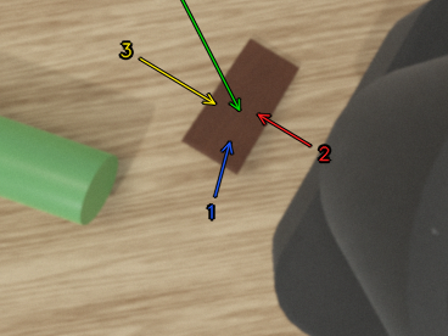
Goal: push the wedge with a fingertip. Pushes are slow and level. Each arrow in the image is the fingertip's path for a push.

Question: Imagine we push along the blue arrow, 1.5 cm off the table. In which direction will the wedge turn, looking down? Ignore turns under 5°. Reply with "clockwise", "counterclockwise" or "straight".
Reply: straight
